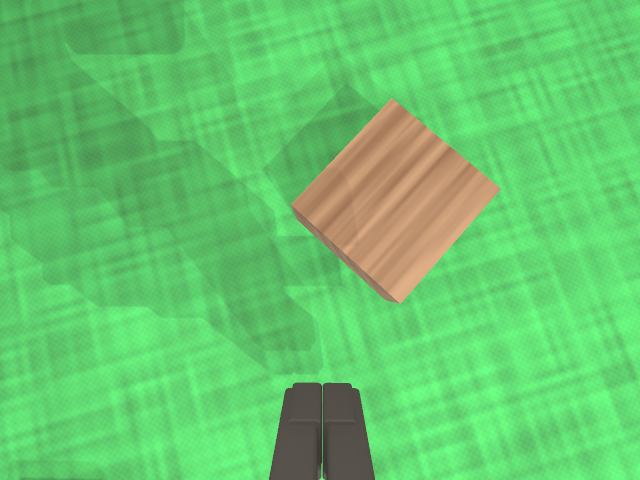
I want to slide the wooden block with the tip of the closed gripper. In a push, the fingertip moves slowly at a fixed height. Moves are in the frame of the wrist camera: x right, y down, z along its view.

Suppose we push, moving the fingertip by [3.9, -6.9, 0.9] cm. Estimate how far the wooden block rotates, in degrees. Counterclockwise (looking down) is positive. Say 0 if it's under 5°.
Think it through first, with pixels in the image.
The push goes from [322, 408] to [427, 211].
In the image, it goes mostly up.
The center of mass is at [388, 205]. Projected to the push's height, it's at [393, 199].
The push's line passes right of the center of mass.
Pushing up, right of the center of mass, turns it counterclockwise.
Answer: 47

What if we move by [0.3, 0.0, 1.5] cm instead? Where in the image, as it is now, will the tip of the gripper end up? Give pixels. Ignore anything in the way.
[329, 389]

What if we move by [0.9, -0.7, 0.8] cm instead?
[347, 378]
